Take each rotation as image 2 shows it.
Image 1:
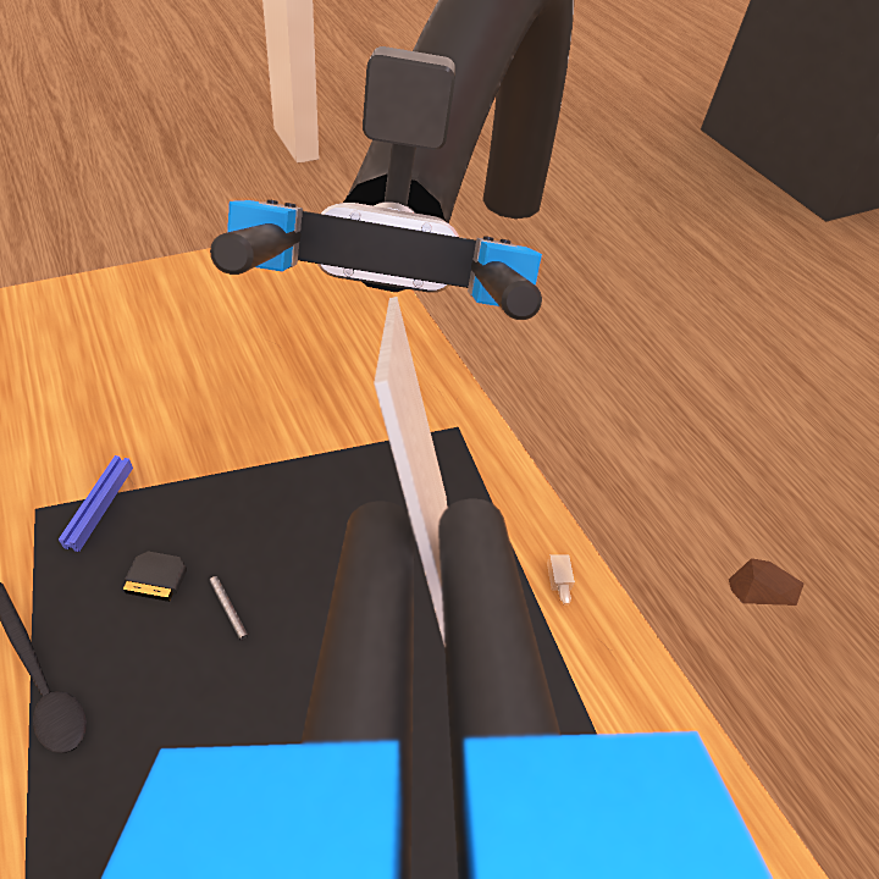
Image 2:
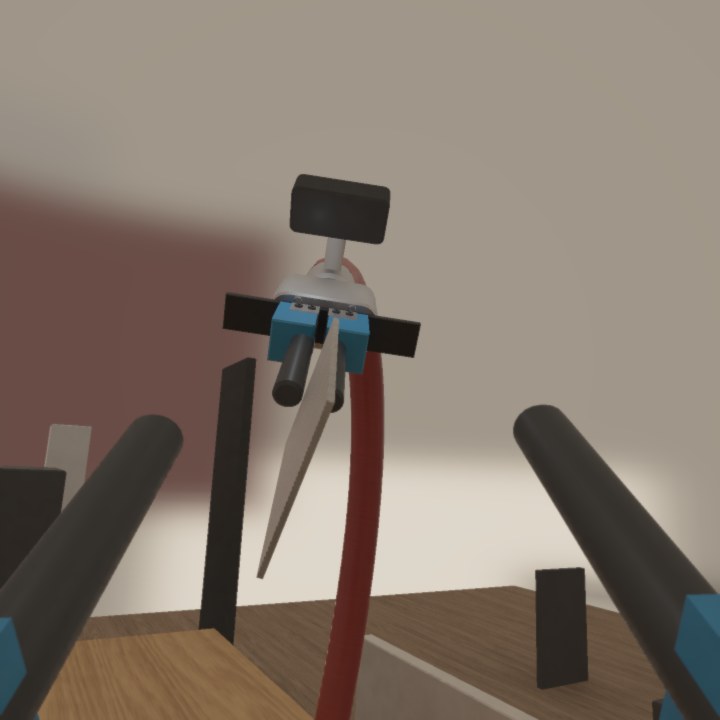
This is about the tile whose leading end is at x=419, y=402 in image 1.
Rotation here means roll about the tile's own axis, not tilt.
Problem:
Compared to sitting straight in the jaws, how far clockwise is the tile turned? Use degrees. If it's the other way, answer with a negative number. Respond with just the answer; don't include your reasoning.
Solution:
+12
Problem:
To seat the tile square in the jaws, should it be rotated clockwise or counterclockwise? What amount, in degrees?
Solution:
12° counterclockwise
